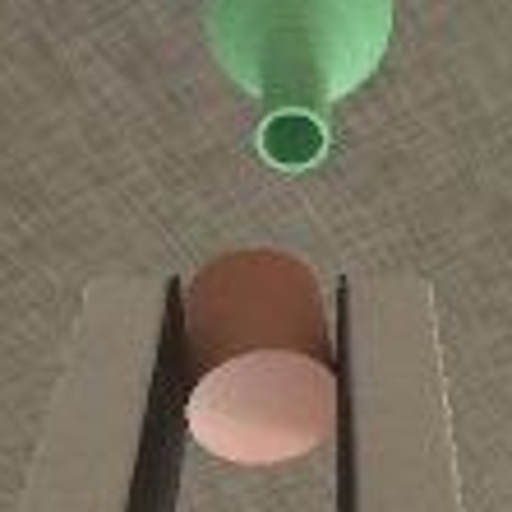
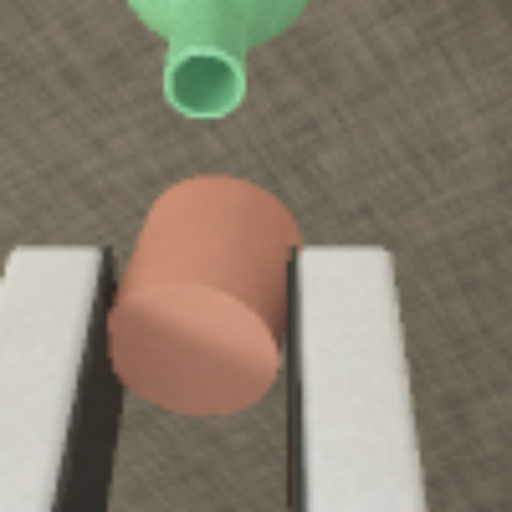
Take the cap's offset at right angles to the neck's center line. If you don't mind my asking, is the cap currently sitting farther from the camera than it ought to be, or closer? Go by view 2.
closer
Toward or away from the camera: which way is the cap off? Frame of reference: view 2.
Toward the camera
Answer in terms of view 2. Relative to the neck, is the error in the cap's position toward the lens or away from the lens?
Toward the lens
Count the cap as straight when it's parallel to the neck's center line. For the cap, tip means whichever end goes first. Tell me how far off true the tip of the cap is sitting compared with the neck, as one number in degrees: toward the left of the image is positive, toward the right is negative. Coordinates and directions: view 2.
-8°
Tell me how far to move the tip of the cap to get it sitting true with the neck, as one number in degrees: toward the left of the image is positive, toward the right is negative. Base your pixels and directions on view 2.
8°
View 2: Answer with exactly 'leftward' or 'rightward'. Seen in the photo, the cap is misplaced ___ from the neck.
rightward
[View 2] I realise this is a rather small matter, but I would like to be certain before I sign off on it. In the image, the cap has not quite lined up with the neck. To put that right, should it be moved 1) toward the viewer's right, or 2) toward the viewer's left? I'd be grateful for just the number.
2
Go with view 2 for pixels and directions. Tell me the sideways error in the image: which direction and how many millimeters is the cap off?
Right, 4.2 mm
